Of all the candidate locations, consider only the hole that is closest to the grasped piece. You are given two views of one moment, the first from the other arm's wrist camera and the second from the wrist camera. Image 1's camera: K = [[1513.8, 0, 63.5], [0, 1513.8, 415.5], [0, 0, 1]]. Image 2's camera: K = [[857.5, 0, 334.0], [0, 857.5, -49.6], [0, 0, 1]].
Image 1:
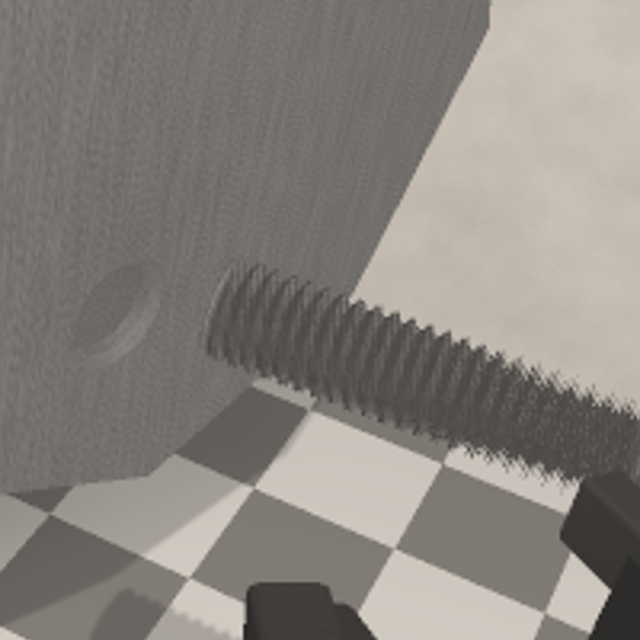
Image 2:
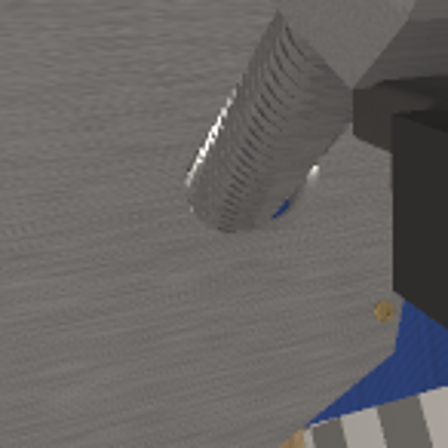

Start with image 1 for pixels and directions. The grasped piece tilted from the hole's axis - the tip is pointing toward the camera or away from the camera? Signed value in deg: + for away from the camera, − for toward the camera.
-15
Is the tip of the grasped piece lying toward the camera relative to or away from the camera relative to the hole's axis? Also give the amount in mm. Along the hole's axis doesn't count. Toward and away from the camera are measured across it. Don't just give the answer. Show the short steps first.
Image 1: tip at [221, 305], hole at [117, 315]
Image 2: tip at [231, 188], hole at [269, 175]
Let g be the gap along the axis, d the offset away from image 1's camera, and s the offset downward in image 1
s ≈ -12.9 mm
In image 1 it looks 14.2 mm out along the axis: 0.83 g + 0.55 d + 0.01 s = 14.2
In image 2 it looks 2.4 mm across the axis (down is positive): -0.8 d + 0.6 s = 2.4
Solving: g = 25.7 mm, d = -12.7 mm
=> Toward, 12.7 mm
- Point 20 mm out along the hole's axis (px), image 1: [187, 366]
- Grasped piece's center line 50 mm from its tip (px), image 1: [485, 404]
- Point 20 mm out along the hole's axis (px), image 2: [302, 174]
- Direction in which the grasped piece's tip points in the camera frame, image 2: [-0.35, 0.57, 0.75]
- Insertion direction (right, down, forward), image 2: [-0.42, 0.24, 0.87]
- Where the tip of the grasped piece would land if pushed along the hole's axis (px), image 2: [195, 187]
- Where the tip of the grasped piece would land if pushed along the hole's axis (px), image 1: [127, 239]
